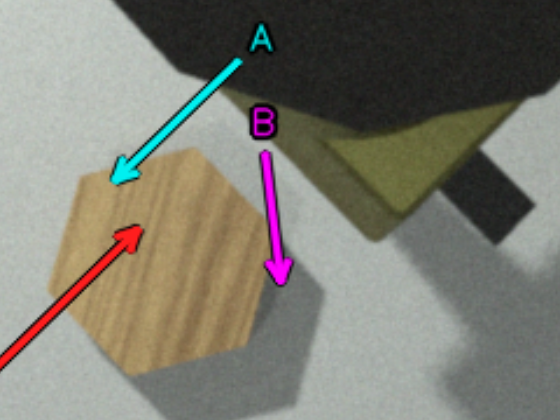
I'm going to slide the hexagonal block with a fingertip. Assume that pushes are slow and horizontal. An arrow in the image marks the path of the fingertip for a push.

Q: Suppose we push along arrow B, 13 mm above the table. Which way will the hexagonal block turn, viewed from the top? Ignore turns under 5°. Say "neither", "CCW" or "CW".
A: CW

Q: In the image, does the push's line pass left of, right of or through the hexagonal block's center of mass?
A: Right of it

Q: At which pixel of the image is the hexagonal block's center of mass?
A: (165, 262)

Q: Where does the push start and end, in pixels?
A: From (265, 154) to (280, 280)
